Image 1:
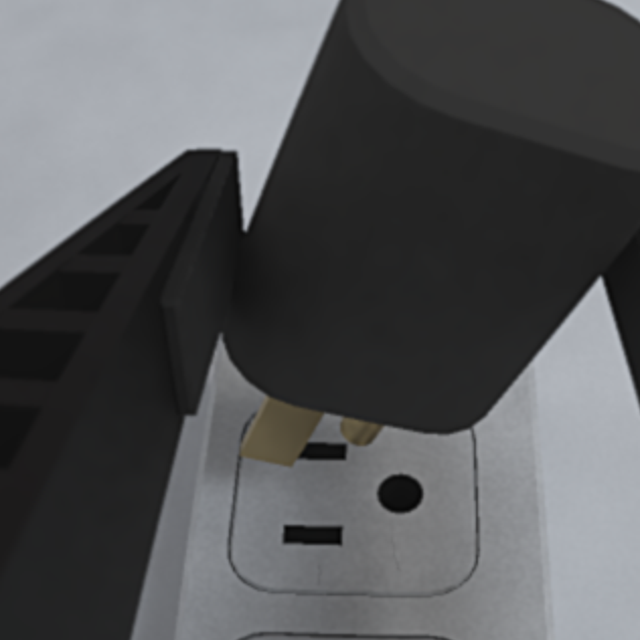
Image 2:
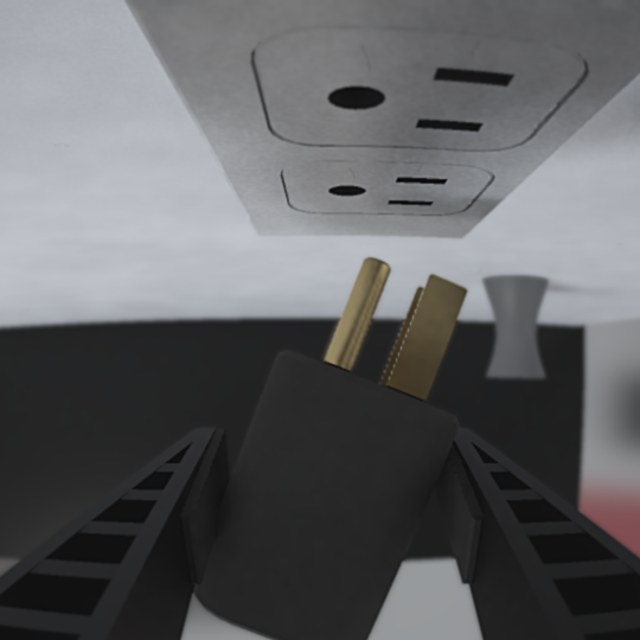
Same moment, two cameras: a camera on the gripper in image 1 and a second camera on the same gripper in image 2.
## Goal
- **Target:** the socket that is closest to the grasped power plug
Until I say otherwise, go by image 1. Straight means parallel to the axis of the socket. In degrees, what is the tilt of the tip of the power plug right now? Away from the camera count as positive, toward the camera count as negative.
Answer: +5°
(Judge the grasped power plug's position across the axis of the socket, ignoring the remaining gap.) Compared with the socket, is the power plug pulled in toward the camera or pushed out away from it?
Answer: Pushed out
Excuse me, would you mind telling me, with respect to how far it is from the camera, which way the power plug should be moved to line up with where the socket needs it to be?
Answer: Nearer the camera
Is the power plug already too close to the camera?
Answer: No
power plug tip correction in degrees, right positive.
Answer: 21
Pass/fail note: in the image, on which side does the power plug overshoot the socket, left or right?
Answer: Left
